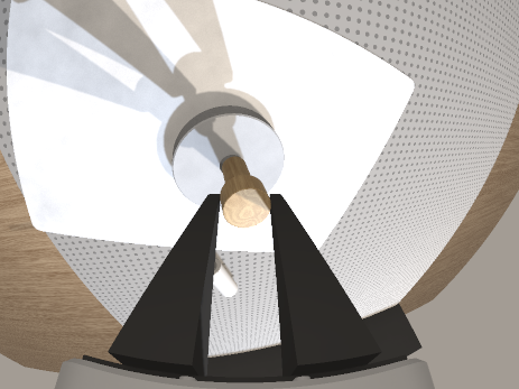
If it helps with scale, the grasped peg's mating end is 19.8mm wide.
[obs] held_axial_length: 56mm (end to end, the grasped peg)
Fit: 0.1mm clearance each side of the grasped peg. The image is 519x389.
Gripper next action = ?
Swing the grasped peg's tail end 6° farther from the camera, pivoting on its tip. Move the grasped peg 1 mm left. Then push it straight in.
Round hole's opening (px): (231, 165)
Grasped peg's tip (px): (234, 167)
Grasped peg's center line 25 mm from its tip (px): (239, 183)
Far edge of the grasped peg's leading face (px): (237, 177)
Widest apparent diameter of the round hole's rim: 24 px
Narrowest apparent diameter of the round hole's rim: 20 px
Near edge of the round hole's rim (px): (228, 155)
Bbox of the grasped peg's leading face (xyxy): [221, 156, 246, 178]
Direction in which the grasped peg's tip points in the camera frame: [-0.18, -0.54, 0.82]
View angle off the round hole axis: 34°
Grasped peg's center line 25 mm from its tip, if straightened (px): (239, 186)
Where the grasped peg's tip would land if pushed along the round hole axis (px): (233, 164)
